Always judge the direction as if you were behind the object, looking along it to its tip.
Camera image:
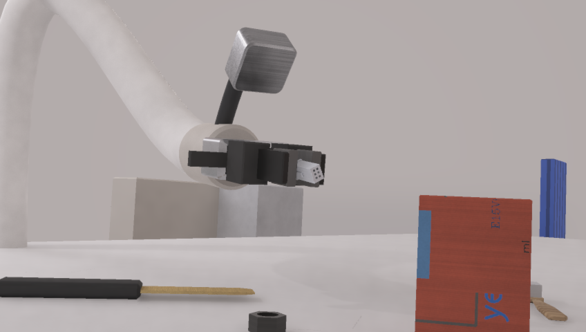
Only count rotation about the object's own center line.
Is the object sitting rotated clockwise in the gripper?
Yes

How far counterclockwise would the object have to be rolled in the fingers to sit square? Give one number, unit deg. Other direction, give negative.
27.3
